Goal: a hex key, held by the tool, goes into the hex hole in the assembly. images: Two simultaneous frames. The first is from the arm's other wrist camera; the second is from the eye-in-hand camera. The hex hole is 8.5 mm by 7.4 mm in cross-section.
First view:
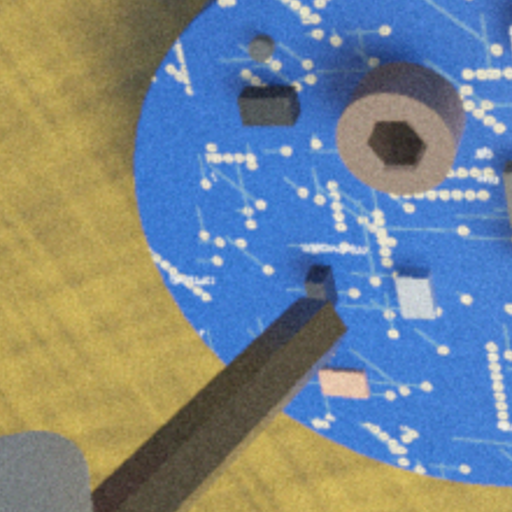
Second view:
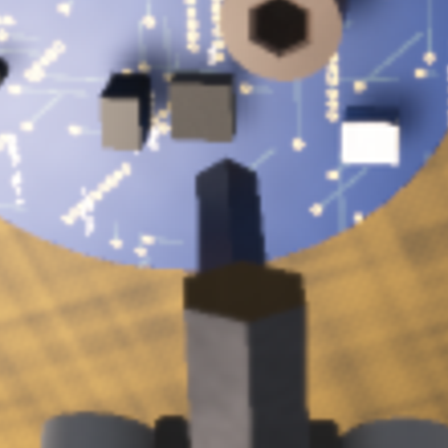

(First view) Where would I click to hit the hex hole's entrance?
[394, 145]
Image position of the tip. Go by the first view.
[319, 322]
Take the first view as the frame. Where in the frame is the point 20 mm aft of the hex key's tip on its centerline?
[242, 400]
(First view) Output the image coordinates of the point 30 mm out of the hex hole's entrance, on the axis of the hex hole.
[345, 261]
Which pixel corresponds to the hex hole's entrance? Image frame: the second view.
[280, 25]
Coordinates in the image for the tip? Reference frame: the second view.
[227, 187]
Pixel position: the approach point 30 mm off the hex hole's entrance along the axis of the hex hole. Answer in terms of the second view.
[245, 132]
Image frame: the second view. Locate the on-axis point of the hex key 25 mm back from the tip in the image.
[233, 290]
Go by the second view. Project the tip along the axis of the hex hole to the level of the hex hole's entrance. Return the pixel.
[280, 25]
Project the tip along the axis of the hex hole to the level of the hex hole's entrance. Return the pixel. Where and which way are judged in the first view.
[393, 145]
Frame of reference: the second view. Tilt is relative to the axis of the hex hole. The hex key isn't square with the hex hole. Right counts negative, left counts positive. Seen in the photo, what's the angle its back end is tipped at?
-8°
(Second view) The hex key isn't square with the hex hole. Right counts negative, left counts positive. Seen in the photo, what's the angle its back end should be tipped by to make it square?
8°
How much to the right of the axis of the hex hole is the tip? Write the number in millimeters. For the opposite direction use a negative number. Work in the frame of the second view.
0
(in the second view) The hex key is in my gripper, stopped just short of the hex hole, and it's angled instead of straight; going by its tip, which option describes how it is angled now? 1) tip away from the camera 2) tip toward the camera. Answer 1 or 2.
1
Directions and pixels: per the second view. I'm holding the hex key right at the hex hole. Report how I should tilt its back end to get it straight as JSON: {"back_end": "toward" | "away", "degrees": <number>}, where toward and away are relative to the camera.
{"back_end": "away", "degrees": 11}
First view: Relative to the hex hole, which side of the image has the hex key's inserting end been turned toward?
Right
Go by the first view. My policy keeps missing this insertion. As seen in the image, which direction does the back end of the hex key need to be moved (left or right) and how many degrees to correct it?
Right, 12 degrees
